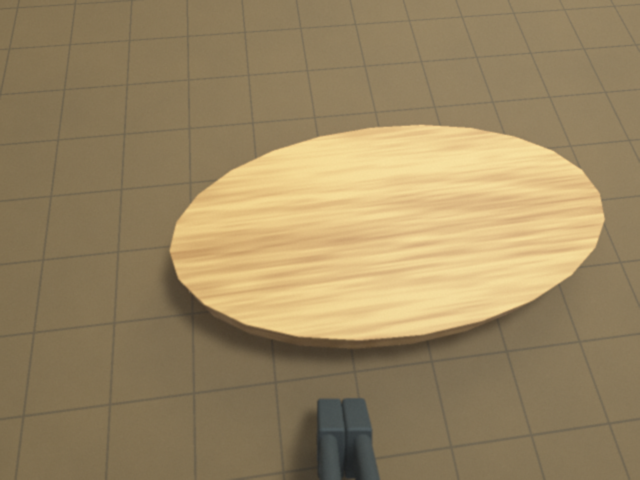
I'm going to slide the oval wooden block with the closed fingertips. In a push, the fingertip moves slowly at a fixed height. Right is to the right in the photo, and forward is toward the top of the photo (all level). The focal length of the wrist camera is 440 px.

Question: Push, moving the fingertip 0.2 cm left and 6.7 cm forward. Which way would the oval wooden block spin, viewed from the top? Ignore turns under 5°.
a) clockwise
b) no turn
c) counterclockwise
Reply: a

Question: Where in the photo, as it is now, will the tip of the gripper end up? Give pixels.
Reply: (331, 214)

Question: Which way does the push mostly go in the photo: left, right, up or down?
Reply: up

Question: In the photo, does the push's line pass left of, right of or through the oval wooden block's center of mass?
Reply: Left of it
